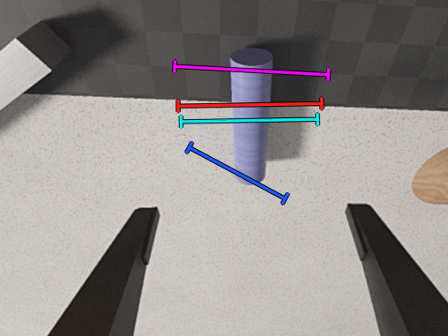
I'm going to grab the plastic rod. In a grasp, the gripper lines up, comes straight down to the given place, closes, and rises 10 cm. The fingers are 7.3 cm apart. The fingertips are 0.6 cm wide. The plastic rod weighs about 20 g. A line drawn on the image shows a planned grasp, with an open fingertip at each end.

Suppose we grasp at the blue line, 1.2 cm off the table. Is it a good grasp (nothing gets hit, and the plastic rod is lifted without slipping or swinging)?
No
